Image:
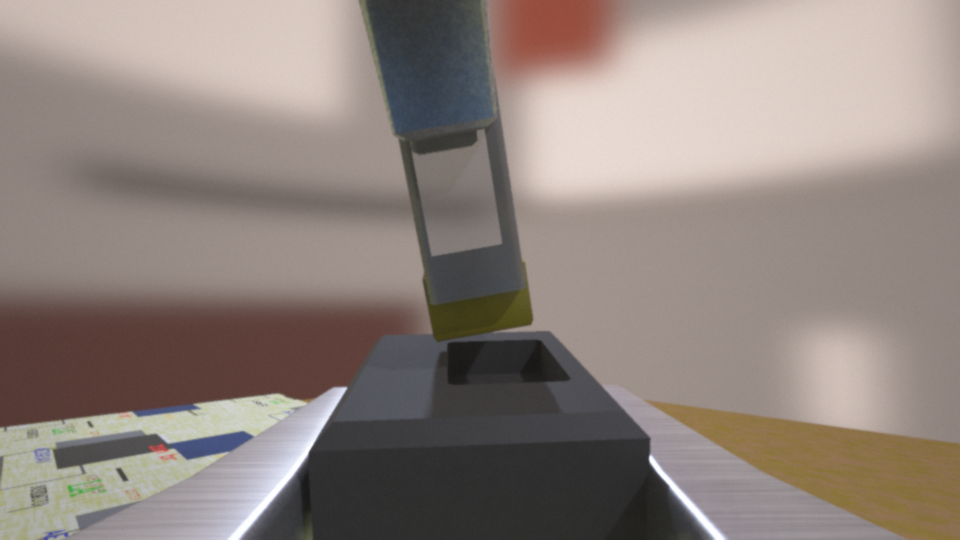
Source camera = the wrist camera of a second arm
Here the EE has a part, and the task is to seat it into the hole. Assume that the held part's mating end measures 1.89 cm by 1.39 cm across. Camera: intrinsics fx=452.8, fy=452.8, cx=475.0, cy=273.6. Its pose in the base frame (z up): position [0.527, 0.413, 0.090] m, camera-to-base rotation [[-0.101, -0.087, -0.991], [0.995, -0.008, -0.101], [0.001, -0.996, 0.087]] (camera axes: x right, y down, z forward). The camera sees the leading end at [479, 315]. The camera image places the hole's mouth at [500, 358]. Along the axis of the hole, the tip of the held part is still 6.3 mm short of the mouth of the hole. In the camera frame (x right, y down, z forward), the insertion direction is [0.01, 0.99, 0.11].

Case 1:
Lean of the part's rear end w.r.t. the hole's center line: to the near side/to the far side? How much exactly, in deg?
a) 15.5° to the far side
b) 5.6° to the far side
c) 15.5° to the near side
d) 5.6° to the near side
d

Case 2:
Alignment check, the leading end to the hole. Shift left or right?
Right

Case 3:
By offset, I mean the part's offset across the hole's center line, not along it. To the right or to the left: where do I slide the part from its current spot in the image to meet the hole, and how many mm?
To the right, 3.3 mm

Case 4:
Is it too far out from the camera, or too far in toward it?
Too far out from the camera, 2.4 mm.

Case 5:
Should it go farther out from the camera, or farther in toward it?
Farther in toward the camera, 2.4 mm.

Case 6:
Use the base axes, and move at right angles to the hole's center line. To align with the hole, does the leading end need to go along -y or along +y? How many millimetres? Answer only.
3.4 mm +y

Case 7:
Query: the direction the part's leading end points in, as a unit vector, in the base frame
[-0.30, 0.14, -0.94]

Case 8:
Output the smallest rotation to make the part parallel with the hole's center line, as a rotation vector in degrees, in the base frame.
[-8, -6, 2]

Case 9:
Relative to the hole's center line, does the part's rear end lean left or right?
Left

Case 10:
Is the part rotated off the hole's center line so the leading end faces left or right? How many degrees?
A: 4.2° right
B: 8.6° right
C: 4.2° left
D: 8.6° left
B

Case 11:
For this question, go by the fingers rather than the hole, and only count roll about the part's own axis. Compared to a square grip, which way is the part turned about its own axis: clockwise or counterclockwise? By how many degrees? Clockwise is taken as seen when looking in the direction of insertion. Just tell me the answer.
0.0°

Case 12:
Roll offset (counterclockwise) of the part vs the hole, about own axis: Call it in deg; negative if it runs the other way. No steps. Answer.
0.0

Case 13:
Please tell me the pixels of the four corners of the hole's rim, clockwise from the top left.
[447, 341], [540, 339], [573, 381], [446, 385]

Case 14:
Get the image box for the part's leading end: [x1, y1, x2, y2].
[437, 294, 531, 342]

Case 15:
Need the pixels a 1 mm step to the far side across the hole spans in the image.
2.0

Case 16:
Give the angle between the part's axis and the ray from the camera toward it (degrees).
73.0

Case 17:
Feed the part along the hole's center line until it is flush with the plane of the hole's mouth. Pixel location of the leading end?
[480, 354]

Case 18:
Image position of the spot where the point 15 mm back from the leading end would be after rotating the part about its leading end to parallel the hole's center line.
[478, 219]

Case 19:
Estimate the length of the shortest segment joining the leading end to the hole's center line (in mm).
4.0
